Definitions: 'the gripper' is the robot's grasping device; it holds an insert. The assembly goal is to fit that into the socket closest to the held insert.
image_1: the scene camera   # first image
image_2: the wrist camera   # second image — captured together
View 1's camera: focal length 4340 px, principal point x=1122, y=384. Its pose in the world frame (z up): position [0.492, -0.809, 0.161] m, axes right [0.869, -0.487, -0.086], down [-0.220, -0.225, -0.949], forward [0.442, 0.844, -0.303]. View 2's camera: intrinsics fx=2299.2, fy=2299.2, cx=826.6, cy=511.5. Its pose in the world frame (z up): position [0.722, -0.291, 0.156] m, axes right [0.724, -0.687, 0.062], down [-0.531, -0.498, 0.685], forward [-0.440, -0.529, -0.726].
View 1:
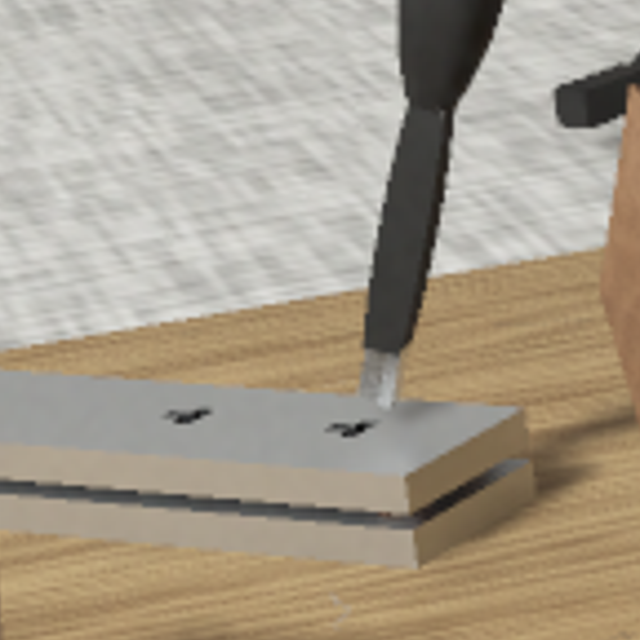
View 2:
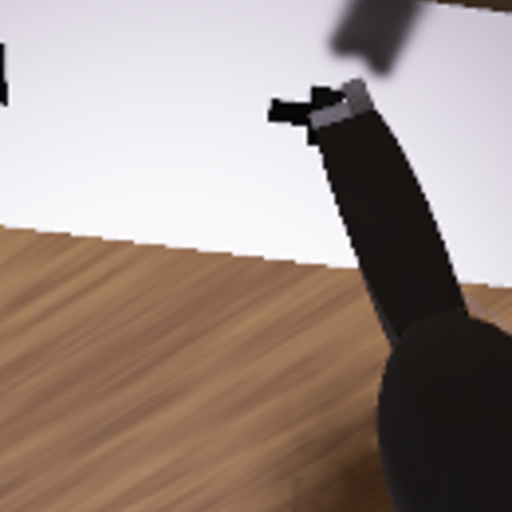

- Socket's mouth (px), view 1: x=348, y=428
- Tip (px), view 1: x=376, y=400
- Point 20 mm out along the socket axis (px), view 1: x=324, y=264
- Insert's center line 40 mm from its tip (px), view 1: x=437, y=71
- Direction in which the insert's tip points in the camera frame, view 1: [-0.22, 0.95, 0.24]
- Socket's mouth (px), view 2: x=305, y=114
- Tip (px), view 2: x=341, y=111
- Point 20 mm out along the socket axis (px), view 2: x=275, y=281
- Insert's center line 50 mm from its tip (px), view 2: x=495, y=482
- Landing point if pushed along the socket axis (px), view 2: x=344, y=90
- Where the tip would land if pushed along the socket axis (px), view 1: x=379, y=422
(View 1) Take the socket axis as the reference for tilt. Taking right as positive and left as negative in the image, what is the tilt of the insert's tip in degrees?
-18°
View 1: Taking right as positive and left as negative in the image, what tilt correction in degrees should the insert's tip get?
18°
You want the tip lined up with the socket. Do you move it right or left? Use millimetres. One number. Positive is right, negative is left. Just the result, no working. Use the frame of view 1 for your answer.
-4
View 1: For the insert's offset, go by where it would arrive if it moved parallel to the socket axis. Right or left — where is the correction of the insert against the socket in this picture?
Left
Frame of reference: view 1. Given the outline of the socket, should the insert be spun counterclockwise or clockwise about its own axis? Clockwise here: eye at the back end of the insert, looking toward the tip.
Clockwise
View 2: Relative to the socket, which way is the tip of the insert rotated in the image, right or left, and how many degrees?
Left, 13 degrees
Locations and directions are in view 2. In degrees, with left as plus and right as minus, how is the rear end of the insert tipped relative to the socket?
-13°
